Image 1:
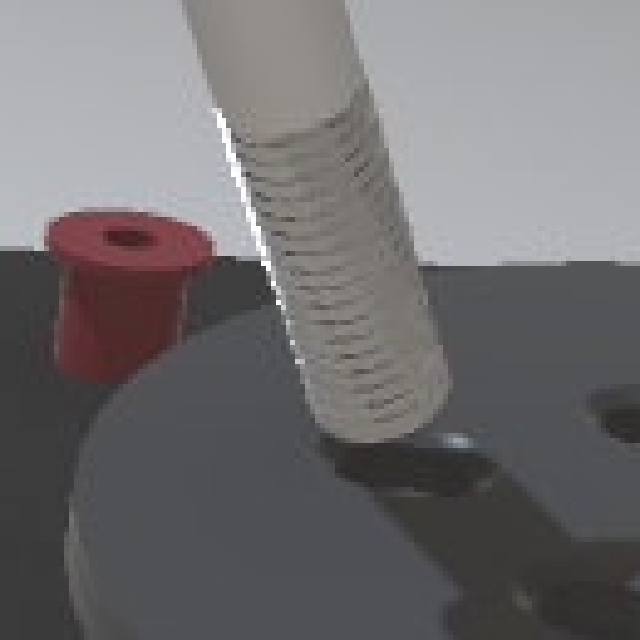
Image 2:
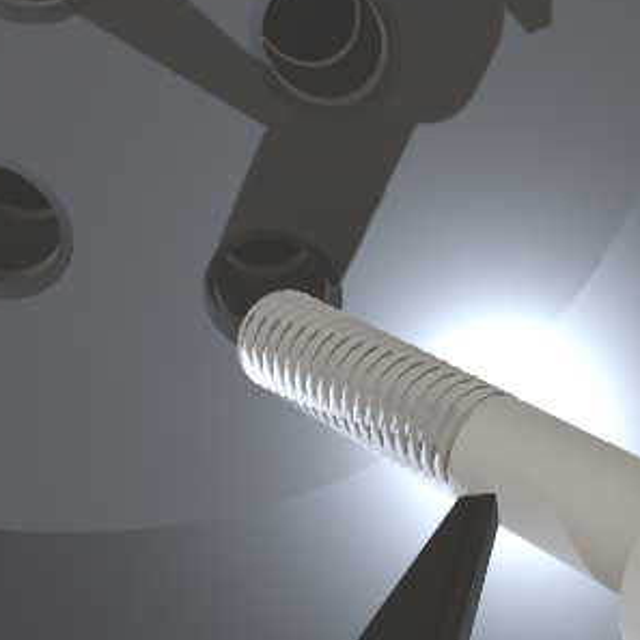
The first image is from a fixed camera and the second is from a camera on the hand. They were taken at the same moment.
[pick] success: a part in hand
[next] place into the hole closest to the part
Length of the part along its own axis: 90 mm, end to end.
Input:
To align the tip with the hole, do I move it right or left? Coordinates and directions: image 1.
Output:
Right
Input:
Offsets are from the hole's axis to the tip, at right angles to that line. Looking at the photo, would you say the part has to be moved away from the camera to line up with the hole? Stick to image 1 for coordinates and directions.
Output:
No
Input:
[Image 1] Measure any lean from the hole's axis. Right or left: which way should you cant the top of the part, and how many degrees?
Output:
Right, 18 degrees
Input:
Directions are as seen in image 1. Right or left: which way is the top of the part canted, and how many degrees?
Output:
Left, 18 degrees
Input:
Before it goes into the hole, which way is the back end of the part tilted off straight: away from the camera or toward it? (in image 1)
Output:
The back end is tilted 25° toward the camera.
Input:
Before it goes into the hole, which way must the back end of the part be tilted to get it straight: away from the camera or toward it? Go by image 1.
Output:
The back end must be tilted 25° away from the camera.
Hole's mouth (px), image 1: (407,459)
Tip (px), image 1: (381,393)
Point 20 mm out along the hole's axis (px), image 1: (433,289)
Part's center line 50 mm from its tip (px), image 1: (278,53)
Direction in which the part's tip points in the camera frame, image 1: [0.15, 0.74, 0.66]
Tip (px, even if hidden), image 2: (282,339)
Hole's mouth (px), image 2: (274,295)
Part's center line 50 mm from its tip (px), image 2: (516,464)
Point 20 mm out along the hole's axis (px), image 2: (283,347)
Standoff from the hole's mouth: 0.62 cm
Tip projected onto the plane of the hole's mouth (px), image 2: (279,323)
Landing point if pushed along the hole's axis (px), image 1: (374,445)
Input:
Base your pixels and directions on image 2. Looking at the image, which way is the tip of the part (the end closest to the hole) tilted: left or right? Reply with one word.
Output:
left
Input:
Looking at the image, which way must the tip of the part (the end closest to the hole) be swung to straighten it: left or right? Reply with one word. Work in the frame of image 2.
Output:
right
